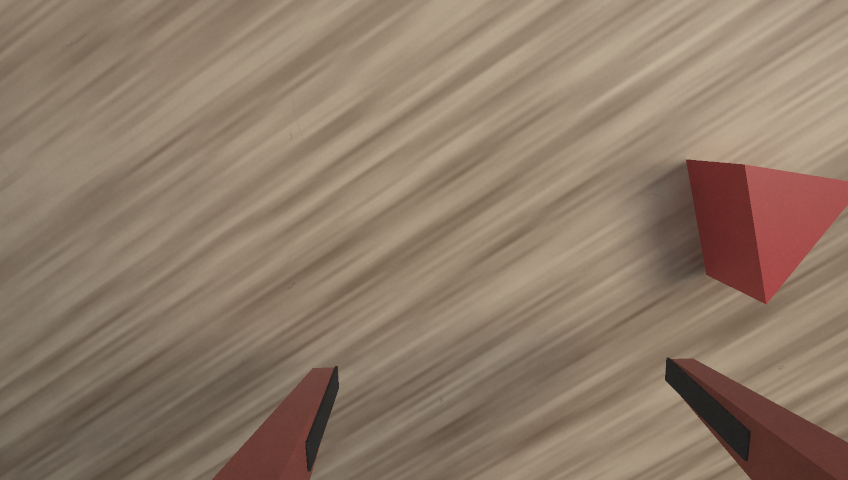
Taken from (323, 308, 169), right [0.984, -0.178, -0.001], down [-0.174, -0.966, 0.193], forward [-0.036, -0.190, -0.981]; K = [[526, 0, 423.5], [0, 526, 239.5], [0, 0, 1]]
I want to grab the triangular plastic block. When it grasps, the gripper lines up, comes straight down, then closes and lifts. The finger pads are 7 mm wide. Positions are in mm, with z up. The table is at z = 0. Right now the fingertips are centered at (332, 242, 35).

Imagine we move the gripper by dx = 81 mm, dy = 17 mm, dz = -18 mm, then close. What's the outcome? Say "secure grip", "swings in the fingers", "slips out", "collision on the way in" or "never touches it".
secure grip
